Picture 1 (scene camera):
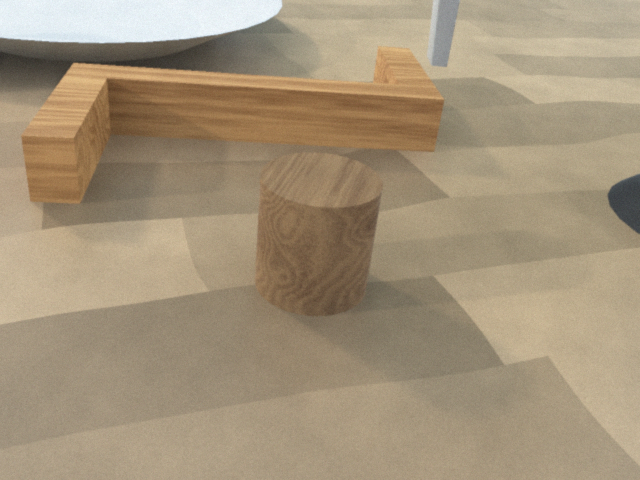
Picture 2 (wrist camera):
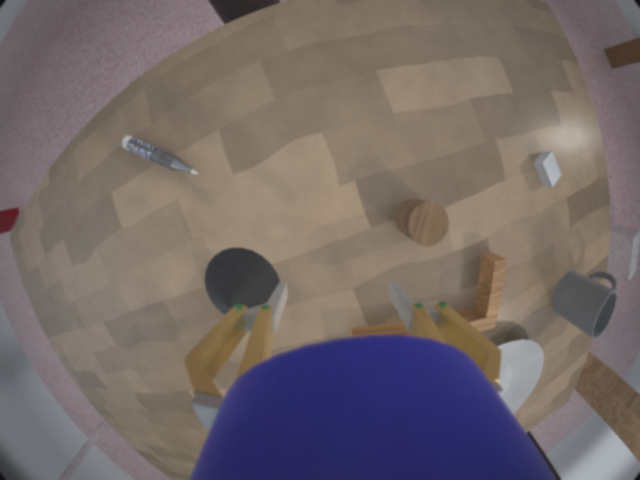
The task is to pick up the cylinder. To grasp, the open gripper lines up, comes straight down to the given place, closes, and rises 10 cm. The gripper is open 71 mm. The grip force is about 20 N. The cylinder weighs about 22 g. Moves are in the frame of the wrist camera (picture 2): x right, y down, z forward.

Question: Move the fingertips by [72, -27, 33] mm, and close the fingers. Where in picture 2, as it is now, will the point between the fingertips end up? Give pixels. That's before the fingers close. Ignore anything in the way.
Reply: [419, 248]

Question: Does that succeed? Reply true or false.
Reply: false
